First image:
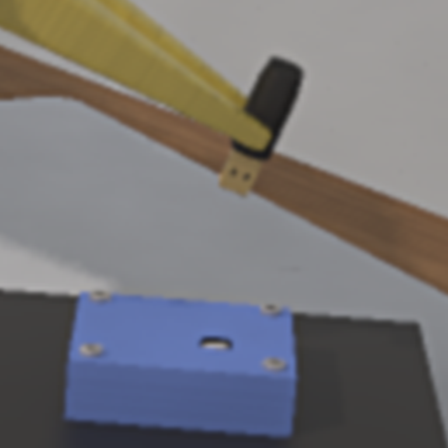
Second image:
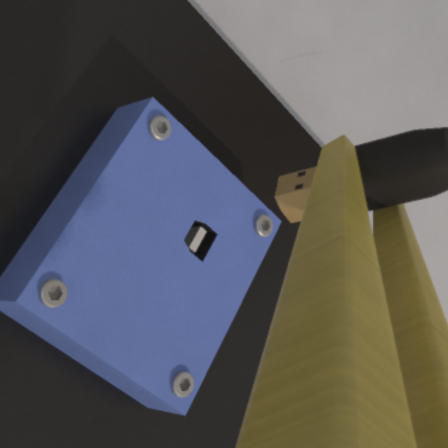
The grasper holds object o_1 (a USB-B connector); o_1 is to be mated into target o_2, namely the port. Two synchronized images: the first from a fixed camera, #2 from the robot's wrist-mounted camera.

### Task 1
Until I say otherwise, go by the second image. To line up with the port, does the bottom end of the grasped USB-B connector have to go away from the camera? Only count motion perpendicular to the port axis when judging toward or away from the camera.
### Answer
Yes
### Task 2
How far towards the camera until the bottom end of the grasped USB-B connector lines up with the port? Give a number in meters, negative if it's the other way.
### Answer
-0.0075
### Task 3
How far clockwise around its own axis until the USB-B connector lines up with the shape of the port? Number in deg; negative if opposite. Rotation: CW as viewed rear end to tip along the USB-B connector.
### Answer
0
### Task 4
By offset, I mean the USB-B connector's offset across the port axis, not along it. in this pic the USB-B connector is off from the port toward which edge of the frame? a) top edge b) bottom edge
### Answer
a
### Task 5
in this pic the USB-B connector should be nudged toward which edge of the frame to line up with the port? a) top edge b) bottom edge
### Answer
b
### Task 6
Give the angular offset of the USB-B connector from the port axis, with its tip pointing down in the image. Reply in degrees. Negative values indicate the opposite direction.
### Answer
7
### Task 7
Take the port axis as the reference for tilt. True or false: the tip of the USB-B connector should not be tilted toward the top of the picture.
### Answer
False
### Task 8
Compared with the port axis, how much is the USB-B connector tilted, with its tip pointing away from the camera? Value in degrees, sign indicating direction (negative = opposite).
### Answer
-18
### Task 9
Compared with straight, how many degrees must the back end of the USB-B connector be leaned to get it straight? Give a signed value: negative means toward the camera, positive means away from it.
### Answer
-18°
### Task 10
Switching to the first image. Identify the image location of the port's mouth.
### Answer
[216, 342]
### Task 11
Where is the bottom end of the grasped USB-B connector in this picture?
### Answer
[232, 186]
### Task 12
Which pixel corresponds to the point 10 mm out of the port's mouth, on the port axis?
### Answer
[219, 307]
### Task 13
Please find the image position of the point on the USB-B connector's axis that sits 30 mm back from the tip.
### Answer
[276, 89]
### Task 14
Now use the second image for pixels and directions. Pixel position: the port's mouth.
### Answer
[199, 239]
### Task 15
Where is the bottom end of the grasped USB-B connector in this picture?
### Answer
[284, 197]
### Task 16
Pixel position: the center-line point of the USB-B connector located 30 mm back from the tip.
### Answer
[421, 163]
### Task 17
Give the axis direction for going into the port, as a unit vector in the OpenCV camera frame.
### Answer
[-0.70, 0.10, 0.70]
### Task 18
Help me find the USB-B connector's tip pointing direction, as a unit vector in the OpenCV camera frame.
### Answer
[-0.87, 0.22, 0.43]
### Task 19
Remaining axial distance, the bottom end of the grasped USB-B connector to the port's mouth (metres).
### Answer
0.0399 m
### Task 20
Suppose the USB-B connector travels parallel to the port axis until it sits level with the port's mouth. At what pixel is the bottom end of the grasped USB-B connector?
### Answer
[172, 210]
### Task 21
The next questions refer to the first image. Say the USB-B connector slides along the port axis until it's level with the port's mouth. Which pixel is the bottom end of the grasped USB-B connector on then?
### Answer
[219, 328]
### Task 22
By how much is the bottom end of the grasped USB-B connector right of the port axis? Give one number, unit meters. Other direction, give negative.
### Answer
0.0006
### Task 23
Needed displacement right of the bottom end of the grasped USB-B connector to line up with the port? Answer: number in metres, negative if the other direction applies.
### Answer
-0.0006
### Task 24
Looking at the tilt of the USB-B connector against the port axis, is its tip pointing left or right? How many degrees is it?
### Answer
Left, 18°
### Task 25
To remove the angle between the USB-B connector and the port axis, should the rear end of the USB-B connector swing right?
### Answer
No
